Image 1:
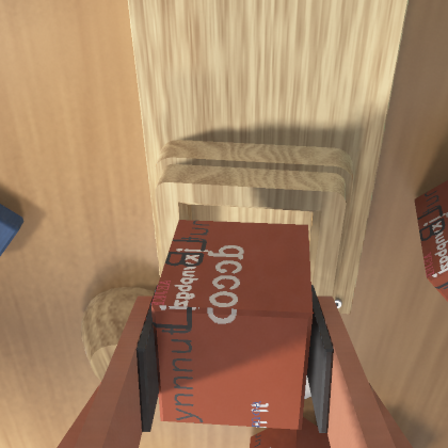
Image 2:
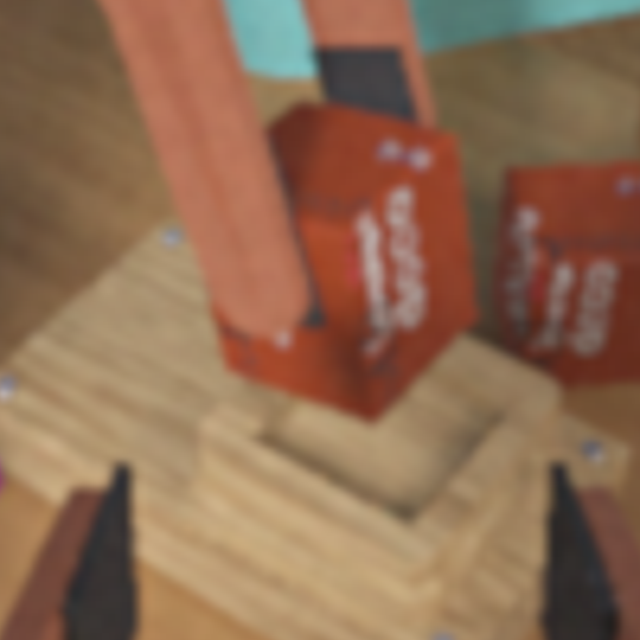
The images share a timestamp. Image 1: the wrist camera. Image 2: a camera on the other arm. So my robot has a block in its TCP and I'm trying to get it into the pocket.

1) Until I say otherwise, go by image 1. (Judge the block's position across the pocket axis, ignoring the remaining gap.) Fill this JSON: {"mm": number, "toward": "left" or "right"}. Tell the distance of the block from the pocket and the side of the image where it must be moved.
{"mm": 1.0, "toward": "right"}
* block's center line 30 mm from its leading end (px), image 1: [233, 347]
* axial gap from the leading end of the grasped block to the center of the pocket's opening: 13.0 mm
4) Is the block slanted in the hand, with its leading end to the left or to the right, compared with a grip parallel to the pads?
right
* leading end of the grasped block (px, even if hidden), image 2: [352, 348]
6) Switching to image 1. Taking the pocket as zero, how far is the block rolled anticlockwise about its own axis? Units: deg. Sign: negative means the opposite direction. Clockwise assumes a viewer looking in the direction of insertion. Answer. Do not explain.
+0.4
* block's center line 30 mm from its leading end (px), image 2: [327, 205]
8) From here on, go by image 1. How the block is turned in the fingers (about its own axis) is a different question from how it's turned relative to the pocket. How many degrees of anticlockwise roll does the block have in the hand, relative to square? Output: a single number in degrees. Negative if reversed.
-0.5
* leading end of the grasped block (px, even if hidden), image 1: [242, 275]
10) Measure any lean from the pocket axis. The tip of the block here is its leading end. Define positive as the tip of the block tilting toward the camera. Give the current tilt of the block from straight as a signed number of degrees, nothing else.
-11.0
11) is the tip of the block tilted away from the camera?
yes
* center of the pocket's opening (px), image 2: [381, 412]
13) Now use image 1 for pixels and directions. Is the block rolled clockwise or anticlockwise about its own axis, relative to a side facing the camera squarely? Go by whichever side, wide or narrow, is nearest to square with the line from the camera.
anticlockwise
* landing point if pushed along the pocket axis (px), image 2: [352, 398]
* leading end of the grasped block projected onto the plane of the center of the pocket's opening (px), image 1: [247, 243]
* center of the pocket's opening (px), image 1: [248, 260]
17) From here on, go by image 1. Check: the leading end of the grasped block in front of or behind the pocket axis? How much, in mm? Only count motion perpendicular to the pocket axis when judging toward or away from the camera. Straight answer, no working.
in front, 6.1 mm
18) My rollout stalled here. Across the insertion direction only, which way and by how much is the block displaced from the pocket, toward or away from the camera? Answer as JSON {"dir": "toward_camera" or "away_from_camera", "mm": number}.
{"dir": "toward_camera", "mm": 6.1}
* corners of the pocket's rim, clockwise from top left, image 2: [358, 319], [508, 395], [407, 515], [251, 429]
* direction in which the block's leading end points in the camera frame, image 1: [0.08, -0.56, 0.82]
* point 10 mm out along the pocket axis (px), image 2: [382, 374]
